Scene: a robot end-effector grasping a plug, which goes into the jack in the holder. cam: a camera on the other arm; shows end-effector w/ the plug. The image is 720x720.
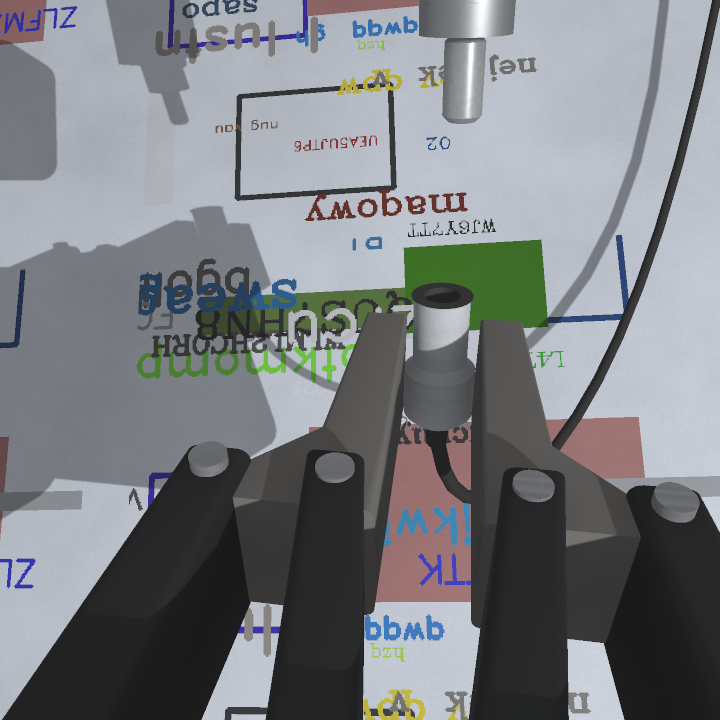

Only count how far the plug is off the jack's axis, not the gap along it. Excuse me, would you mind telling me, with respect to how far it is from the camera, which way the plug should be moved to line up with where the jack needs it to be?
Farther from the camera

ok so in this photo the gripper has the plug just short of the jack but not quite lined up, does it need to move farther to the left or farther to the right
farther to the left

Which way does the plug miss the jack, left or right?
right

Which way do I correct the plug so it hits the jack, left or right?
left
